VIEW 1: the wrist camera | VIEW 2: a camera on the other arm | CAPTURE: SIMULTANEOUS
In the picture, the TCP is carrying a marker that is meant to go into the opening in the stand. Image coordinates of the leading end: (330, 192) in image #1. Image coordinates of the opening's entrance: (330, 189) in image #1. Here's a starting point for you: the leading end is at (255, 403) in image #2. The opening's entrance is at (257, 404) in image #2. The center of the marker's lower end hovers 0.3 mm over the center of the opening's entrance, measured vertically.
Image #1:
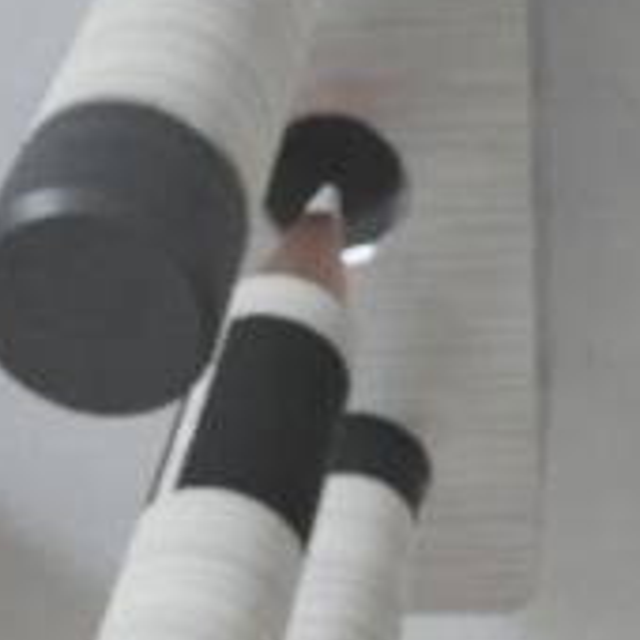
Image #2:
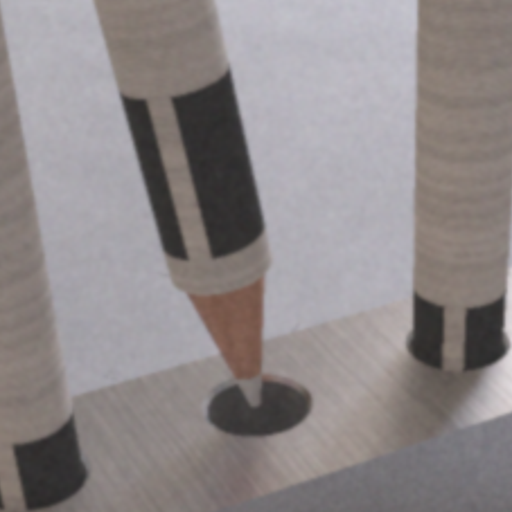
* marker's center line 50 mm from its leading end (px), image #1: (229, 522)
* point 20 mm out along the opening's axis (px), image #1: (306, 286)
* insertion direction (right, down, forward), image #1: [0.11, -0.71, 0.70]
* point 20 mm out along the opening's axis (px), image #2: (249, 294)
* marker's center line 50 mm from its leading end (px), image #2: (179, 101)
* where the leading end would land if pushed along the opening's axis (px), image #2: (255, 405)
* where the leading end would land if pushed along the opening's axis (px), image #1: (330, 191)
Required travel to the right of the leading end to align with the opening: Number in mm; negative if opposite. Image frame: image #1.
0
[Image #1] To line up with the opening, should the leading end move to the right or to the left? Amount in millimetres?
0 mm
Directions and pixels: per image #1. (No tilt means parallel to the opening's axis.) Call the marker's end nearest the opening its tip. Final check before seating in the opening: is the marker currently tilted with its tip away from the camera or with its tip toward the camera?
It is tilted with its tip 8° toward the camera.
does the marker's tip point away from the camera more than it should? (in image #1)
no
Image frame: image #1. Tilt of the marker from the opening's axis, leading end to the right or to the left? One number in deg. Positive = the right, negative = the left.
2
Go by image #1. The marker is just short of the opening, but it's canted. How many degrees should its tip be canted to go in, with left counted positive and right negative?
+2°
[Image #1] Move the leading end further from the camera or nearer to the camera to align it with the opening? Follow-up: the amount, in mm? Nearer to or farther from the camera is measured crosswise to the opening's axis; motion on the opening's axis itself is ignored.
0 mm
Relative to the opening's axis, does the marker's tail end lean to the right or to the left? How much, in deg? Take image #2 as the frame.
left, 8 deg
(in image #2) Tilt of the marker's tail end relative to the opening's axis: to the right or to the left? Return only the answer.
left
